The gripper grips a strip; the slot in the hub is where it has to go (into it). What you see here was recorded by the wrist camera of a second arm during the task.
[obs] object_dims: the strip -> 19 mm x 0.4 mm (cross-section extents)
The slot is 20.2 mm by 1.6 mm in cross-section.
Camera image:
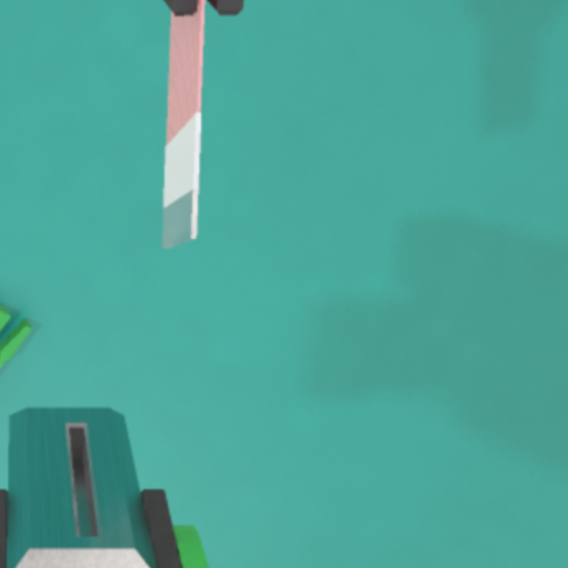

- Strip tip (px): [177, 244]
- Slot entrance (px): [82, 474]
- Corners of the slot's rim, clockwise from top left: [68, 424], [84, 424], [98, 534], [79, 534]
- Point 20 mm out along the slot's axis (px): [88, 266]
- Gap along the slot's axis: 19.4 mm
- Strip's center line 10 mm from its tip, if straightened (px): [185, 132]
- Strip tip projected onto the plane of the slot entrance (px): [163, 432]
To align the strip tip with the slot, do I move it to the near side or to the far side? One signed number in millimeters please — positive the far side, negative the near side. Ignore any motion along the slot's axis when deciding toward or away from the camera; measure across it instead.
-9.2
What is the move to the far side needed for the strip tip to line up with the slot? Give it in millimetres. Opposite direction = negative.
-9.2
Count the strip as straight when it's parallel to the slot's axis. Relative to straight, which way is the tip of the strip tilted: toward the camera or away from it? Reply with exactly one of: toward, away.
toward
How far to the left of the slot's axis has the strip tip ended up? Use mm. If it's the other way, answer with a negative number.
-7.6
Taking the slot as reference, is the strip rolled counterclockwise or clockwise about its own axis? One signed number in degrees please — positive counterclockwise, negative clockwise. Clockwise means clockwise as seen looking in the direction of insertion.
-1
